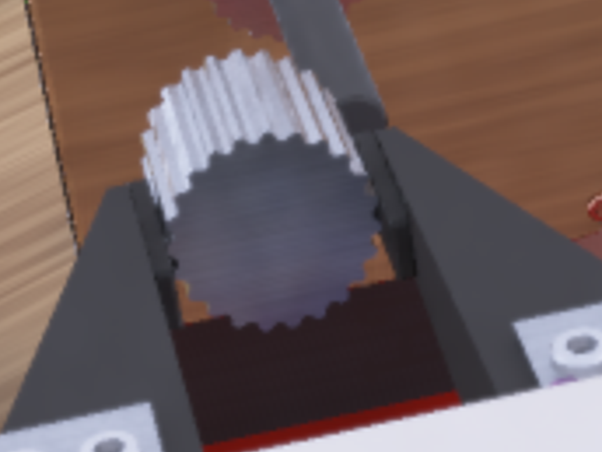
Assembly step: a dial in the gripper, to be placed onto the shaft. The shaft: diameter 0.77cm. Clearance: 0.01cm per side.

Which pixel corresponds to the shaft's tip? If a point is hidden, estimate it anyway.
(354, 127)
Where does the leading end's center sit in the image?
(242, 145)
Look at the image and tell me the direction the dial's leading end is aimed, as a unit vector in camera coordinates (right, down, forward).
[-0.14, -0.39, 0.91]
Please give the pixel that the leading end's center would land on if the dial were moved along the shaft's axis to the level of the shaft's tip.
(240, 138)
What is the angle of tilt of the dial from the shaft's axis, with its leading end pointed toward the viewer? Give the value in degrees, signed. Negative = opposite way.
-7
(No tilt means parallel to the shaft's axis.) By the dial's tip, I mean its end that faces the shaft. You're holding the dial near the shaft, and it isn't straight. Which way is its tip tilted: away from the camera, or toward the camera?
away
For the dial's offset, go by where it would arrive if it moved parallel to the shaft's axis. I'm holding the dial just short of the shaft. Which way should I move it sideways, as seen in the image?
Right.
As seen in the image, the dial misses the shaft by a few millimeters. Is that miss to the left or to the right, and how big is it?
To the left, 12 mm
